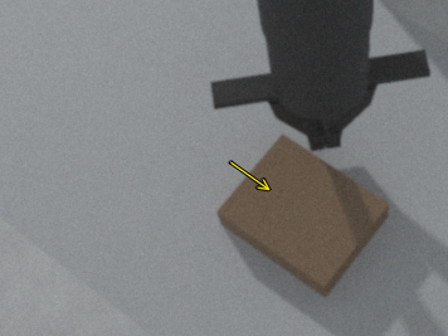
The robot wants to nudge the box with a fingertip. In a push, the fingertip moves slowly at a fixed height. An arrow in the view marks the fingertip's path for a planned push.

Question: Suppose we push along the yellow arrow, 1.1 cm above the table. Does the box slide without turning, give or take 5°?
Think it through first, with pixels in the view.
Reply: The push goes from [230, 162] to [268, 189].
In the view, it goes mostly right.
The center of mass is at [303, 214].
The push's line passes through the center of mass.
Pushing right, through the center of mass, slides it with almost no turn.
Answer: Yes
